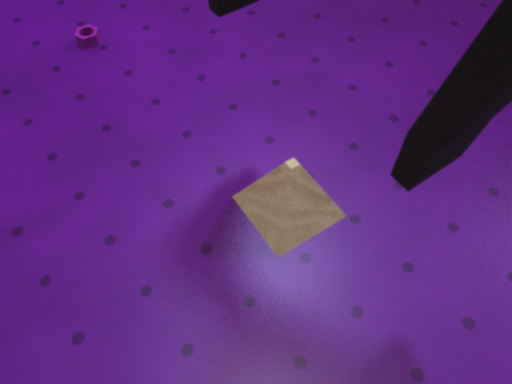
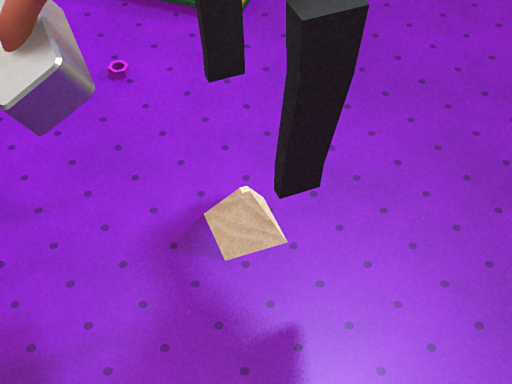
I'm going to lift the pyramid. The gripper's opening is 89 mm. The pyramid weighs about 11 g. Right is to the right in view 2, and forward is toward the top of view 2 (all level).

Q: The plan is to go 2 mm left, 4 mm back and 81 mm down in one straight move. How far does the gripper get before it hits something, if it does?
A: About 76 mm
